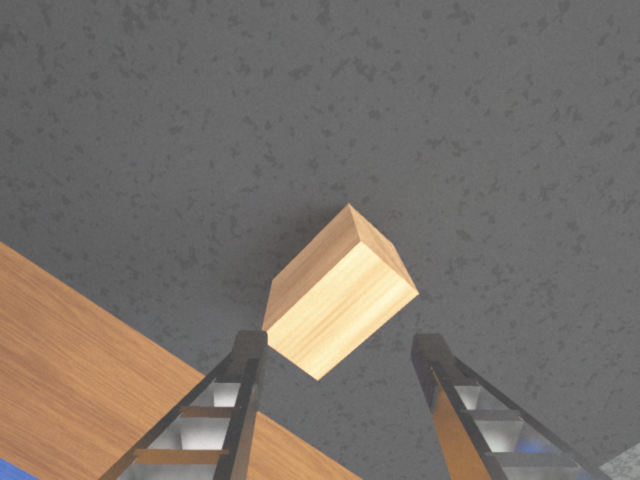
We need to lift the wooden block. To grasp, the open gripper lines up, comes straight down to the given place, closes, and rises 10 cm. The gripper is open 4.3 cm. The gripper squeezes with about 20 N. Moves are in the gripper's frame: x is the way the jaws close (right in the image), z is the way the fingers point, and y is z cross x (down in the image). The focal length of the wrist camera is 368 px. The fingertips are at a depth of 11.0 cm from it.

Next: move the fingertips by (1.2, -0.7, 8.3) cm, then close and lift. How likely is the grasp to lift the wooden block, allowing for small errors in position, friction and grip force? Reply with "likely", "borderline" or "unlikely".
unlikely
